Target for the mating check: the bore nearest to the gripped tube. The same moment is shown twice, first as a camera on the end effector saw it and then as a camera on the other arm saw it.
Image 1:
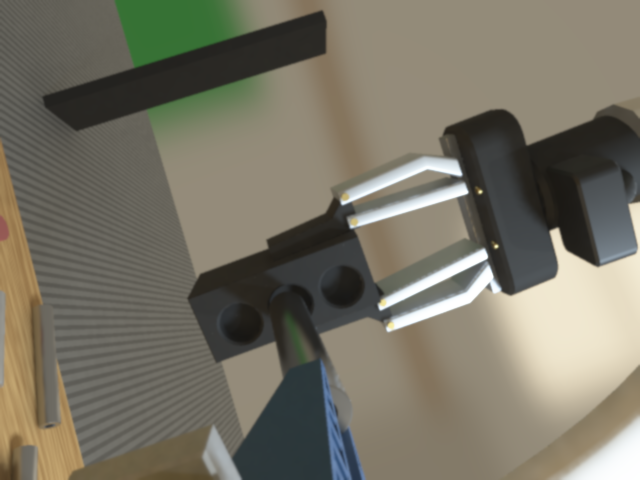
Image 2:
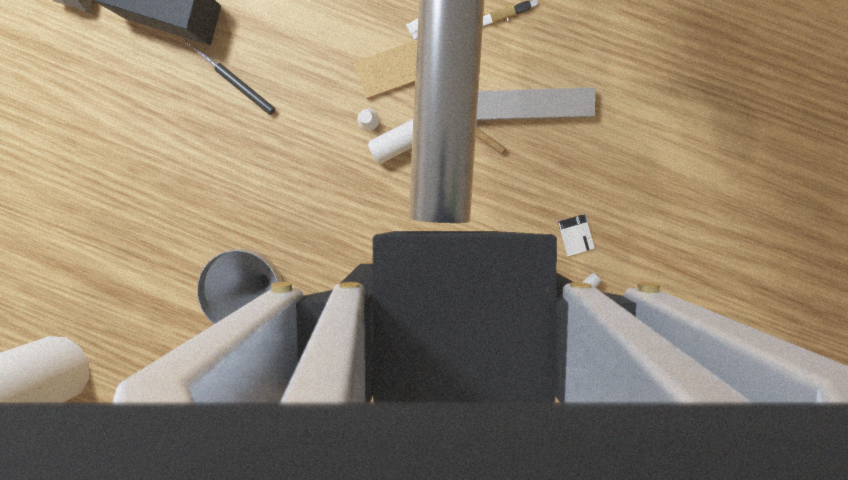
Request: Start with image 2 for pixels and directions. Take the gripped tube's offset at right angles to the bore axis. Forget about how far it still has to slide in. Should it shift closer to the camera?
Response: Yes
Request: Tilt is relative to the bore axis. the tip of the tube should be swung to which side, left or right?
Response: right
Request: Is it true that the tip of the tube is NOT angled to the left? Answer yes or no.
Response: no
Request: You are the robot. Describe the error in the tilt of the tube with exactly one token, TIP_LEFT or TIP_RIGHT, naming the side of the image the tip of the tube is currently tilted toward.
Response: TIP_LEFT
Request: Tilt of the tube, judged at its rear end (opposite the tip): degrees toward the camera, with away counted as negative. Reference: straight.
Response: 6°
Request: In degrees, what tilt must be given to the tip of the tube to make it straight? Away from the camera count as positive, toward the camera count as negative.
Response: -6°
